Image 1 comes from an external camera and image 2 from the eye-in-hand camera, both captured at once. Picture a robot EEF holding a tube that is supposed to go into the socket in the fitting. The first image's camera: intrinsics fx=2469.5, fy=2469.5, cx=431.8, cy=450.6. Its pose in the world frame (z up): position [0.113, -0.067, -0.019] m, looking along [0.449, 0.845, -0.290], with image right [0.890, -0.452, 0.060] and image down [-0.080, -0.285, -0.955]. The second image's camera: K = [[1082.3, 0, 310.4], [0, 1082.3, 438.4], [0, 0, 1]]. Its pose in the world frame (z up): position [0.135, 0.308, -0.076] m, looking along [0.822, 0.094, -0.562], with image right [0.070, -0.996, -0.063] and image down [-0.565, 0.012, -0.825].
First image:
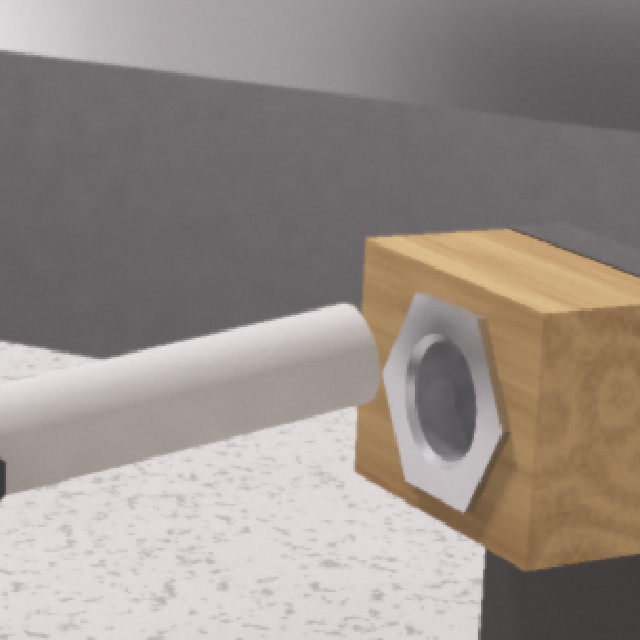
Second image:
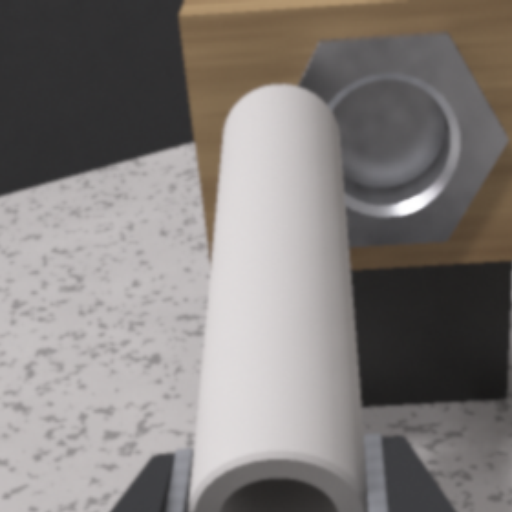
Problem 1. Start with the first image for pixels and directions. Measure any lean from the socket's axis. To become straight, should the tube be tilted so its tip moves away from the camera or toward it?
It should be tilted so its tip moves away from the camera.
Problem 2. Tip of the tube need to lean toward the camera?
No
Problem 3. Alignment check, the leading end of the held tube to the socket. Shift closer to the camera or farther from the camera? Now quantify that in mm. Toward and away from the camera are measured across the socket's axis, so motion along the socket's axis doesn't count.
closer, 15.0 mm
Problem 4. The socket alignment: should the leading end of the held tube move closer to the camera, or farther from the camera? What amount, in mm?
closer, 15.0 mm
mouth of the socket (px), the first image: (440, 402)
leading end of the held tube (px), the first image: (353, 354)
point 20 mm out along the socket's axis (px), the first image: (343, 412)
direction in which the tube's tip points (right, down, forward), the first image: [0.85, -0.23, 0.47]
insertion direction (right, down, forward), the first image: [0.85, -0.10, 0.51]
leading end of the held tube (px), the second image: (281, 140)
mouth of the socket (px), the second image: (386, 147)
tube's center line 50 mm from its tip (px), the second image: (280, 322)
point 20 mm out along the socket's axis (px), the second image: (395, 191)
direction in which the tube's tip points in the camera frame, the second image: [-0.02, -0.67, 0.74]
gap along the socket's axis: 8.4 mm
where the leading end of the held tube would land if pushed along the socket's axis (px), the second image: (282, 123)
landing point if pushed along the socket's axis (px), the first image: (392, 350)
